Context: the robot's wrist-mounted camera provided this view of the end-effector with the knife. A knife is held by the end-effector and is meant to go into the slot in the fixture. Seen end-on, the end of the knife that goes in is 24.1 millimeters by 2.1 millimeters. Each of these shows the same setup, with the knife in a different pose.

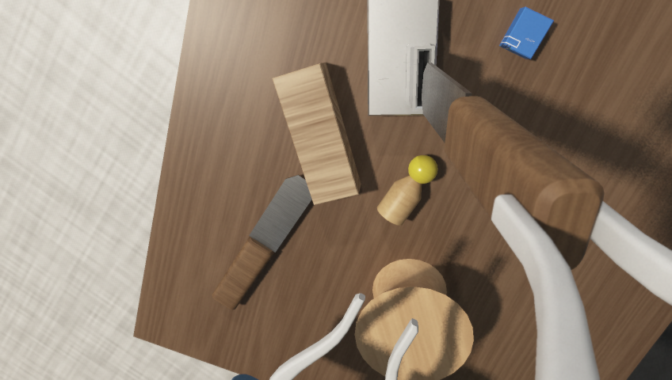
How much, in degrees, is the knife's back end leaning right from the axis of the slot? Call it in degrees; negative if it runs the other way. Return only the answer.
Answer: 9

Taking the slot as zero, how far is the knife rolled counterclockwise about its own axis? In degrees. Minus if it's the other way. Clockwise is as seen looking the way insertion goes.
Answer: -1

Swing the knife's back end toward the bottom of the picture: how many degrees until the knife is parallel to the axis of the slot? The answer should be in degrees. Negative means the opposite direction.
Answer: -9

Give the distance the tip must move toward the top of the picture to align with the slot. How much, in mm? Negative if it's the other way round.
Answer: 2.3

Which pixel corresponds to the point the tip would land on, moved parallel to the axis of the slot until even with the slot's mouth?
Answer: (422, 84)

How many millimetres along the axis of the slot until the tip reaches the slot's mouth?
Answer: Unclear when looking along the axis: roughly 0 to 19 mm. A side view would settle it.

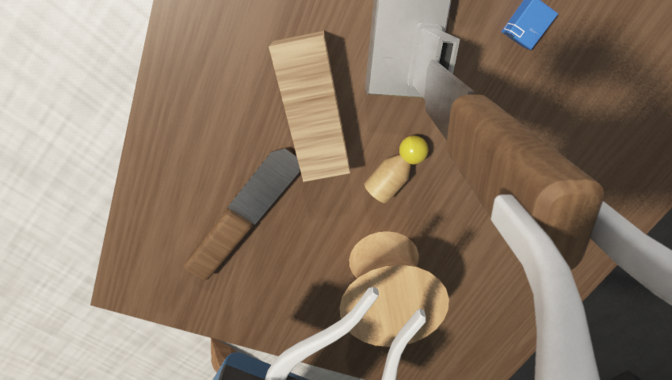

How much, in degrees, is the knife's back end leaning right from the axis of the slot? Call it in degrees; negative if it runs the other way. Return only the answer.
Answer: -1

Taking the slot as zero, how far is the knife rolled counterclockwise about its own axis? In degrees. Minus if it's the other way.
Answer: 5

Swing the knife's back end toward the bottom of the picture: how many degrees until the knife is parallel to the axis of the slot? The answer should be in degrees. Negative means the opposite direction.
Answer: 0

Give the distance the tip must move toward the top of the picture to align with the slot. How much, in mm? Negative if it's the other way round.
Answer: 4.2

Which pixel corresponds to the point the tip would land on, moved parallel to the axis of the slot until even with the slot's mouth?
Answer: (425, 81)

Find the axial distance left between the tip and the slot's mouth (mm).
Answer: 2.2 mm

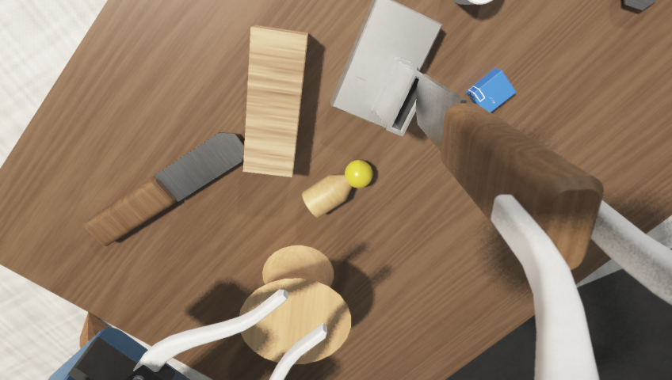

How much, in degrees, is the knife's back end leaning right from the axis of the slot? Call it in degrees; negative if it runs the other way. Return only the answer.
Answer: 0

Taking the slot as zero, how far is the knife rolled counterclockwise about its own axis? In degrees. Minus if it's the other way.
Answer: 24

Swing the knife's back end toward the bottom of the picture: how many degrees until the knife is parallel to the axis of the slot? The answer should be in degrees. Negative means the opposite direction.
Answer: 0

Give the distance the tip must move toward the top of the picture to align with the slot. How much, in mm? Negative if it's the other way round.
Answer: -5.3

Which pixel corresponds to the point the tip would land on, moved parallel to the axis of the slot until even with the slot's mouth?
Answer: (415, 94)

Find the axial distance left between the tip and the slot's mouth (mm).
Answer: 3.9 mm

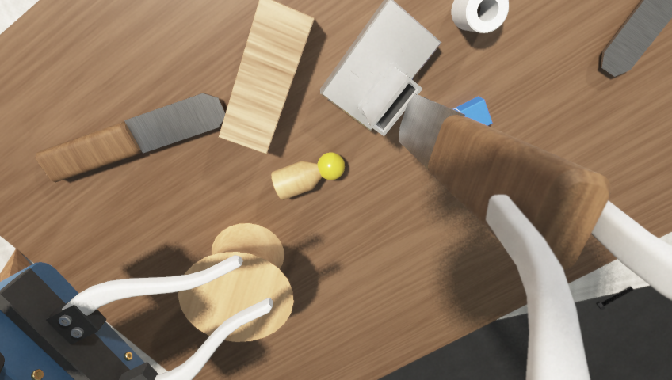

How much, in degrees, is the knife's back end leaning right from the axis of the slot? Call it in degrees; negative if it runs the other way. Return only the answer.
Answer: 2

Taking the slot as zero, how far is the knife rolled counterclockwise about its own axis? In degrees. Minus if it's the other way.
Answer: 21

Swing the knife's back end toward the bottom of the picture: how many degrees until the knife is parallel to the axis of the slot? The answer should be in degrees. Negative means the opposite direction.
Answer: 5

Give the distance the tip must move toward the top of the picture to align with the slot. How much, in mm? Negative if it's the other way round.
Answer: 1.5

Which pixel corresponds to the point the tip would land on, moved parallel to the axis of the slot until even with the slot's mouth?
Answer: (399, 110)

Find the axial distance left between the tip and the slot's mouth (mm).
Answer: 12.0 mm

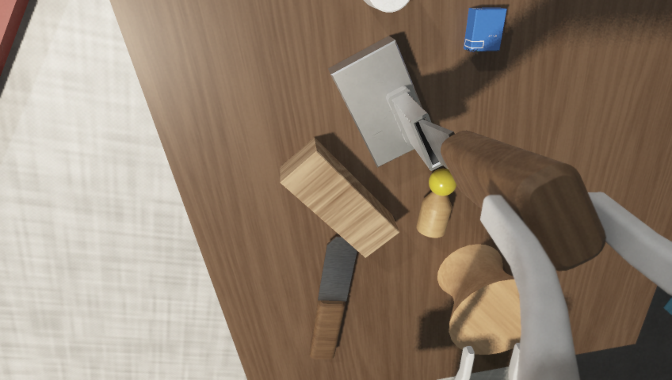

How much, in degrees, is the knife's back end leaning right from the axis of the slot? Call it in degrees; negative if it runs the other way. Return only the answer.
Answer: -7

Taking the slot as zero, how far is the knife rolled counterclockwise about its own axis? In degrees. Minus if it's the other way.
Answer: 3

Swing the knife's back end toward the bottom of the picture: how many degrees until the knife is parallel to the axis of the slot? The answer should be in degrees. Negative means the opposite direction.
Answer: 15

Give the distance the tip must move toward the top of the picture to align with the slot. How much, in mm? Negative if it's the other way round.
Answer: -2.7

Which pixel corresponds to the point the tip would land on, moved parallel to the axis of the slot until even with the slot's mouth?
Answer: (427, 138)

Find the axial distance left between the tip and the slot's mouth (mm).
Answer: 1.8 mm

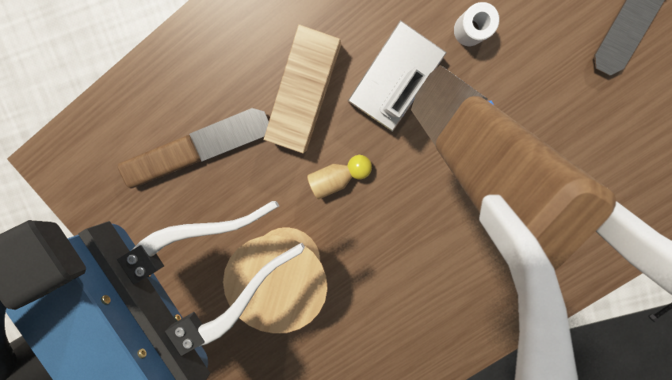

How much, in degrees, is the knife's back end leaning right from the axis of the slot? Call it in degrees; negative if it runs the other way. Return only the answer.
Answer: 4

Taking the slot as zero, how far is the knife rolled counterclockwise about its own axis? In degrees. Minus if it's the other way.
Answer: 4

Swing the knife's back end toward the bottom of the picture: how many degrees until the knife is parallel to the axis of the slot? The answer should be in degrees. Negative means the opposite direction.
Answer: -17

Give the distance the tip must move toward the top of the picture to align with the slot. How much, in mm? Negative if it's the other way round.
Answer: -0.1

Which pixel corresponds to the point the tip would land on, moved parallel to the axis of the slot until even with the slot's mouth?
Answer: (407, 91)

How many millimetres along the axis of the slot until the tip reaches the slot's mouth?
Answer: Unclear when looking along the axis: roughly 48 to 76 mm. A side view would settle it.

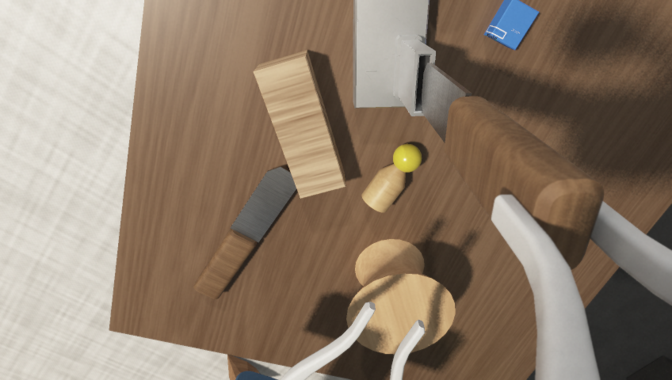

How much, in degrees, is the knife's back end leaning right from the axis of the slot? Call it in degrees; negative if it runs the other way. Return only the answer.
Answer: 0

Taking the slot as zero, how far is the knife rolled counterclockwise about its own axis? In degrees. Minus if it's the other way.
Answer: 0

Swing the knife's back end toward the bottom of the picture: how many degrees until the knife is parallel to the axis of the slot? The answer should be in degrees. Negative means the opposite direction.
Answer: 0

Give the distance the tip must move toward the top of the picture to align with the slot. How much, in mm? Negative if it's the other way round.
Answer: 0.0

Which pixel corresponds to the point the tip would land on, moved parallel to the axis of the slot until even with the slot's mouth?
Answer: (422, 84)

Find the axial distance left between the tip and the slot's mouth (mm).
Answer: 1.3 mm

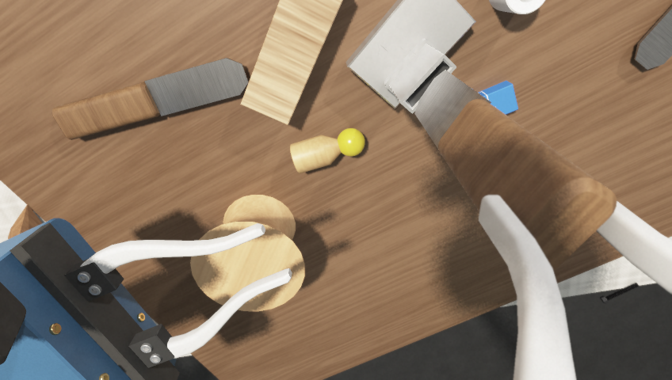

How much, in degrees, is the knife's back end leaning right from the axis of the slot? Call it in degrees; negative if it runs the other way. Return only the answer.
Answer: -1

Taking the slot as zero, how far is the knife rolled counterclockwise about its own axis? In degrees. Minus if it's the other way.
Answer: 10

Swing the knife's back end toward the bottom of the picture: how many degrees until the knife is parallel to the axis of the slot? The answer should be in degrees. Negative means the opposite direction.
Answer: 1

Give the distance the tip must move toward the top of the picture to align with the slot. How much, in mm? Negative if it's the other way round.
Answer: -0.3

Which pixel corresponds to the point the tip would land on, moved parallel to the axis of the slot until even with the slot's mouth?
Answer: (422, 84)

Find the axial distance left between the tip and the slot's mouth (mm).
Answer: 10.9 mm
